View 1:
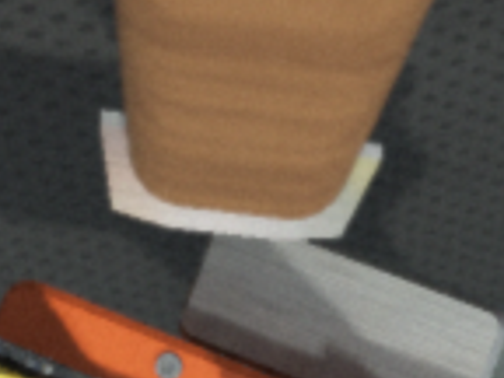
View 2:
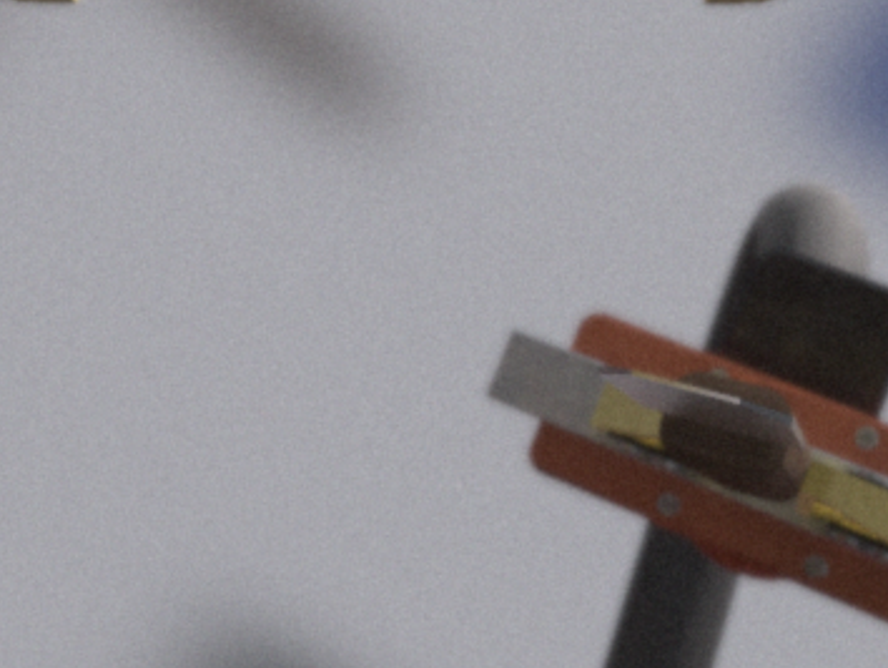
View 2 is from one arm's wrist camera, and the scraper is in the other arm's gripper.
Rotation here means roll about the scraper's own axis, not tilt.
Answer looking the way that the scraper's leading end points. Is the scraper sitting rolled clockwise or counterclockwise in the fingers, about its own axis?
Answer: clockwise
